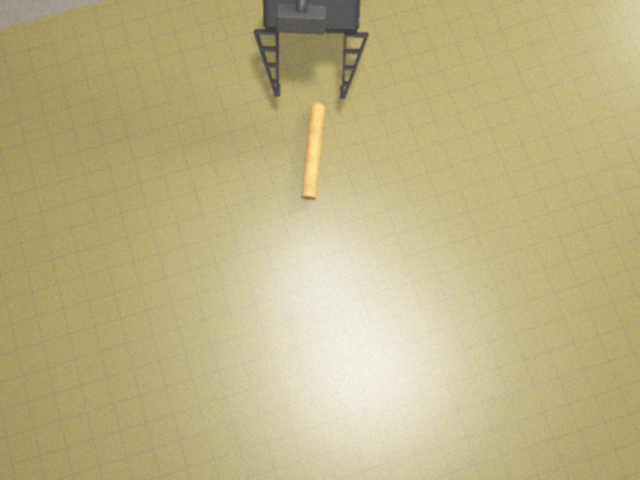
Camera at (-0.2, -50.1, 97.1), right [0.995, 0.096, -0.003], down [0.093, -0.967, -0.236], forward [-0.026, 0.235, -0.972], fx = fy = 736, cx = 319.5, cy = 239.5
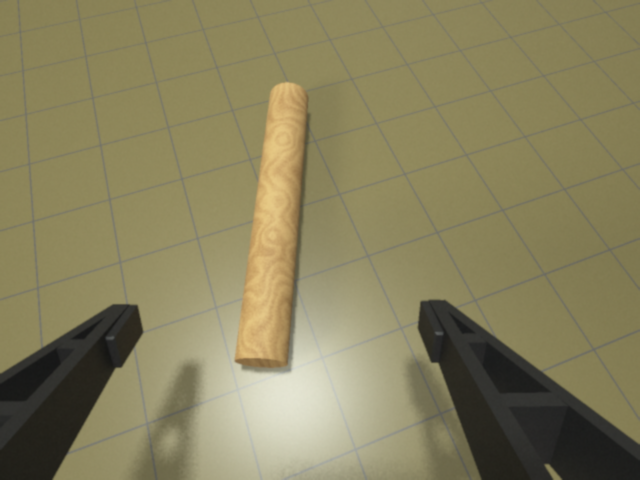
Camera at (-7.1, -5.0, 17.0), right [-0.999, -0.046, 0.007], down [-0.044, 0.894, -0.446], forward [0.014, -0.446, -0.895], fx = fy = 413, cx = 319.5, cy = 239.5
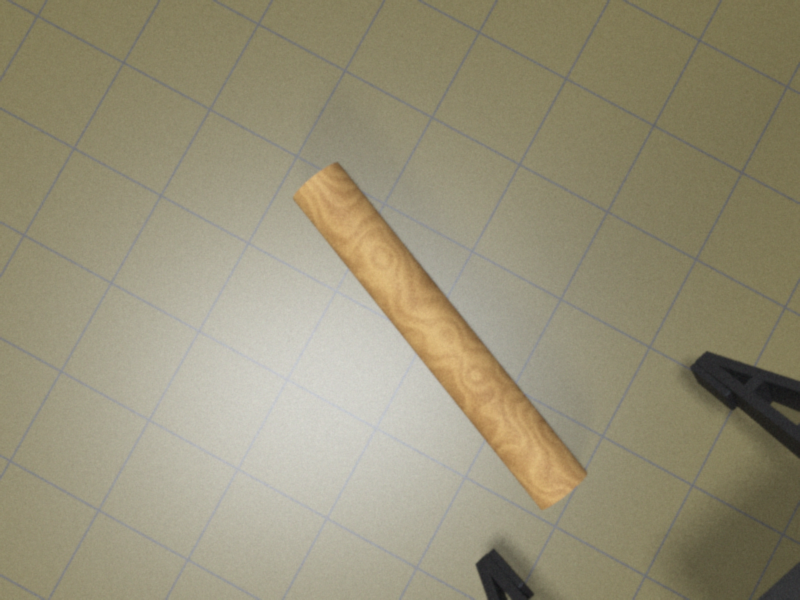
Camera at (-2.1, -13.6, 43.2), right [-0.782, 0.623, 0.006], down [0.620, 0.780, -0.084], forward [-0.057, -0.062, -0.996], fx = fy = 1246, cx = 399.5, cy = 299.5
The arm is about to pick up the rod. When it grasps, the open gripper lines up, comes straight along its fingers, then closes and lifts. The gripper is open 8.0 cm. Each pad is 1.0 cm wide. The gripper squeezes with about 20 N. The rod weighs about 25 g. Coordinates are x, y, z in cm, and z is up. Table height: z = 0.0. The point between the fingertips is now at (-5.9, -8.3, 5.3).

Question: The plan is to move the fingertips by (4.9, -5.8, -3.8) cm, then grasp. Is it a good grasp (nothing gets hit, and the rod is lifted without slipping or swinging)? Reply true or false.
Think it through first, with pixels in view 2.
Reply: Open fingertips: (94, 206) and (278, 204)
Their height above the table: 1.5 cm
Way in: a finger hits the rod at (277, 224).
Answer: false

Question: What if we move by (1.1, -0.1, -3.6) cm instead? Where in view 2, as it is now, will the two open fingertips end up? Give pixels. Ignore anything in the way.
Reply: (150, 340) and (368, 337)

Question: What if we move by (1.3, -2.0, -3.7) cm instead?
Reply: (156, 293) and (361, 290)

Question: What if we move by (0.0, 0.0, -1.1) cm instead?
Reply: (154, 327) and (410, 324)

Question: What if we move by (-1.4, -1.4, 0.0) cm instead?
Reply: (199, 275) and (462, 272)

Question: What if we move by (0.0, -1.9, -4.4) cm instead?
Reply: (194, 301) and (391, 298)
